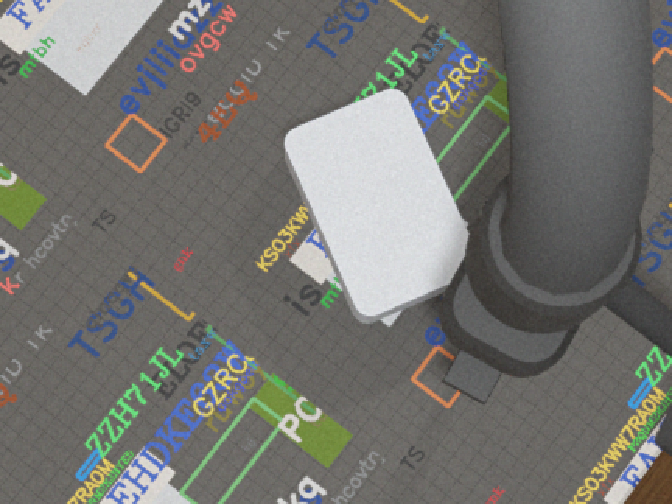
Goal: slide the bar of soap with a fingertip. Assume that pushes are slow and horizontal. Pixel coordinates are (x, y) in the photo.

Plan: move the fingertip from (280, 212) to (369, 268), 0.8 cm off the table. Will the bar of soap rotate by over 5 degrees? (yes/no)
yes
